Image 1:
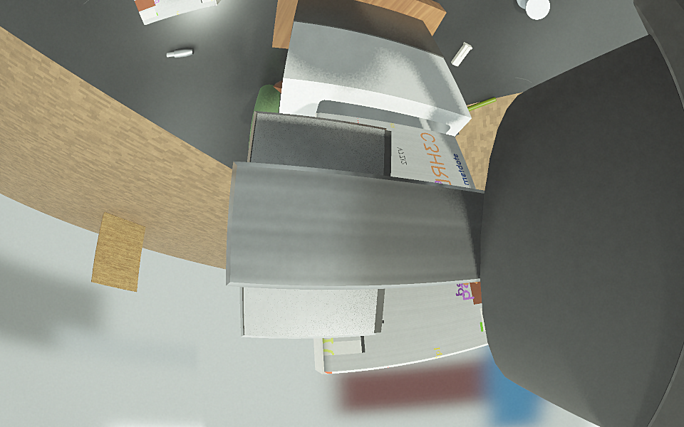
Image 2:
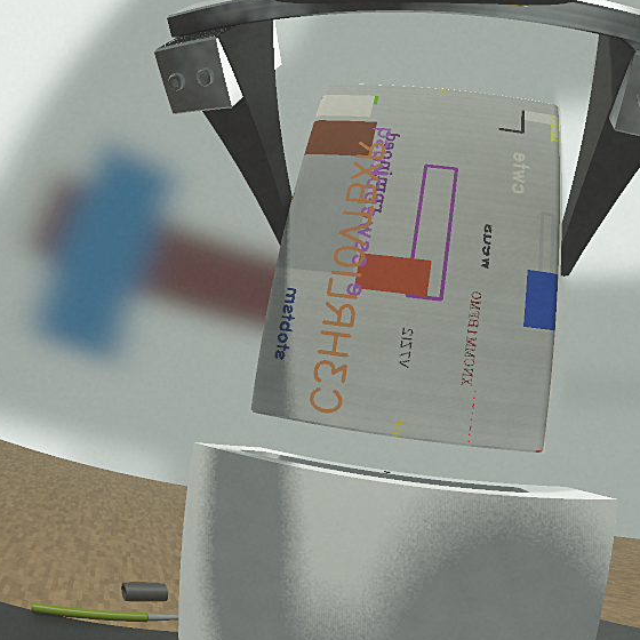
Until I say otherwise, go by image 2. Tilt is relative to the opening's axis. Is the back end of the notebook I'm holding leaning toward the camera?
Yes.

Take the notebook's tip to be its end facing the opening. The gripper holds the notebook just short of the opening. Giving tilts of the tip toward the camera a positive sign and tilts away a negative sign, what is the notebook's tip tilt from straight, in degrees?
-7°

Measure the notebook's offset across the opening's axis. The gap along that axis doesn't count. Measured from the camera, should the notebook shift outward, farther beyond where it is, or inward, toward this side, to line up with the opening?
Outward

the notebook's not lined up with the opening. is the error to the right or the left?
to the right

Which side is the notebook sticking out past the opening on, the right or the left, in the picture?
right
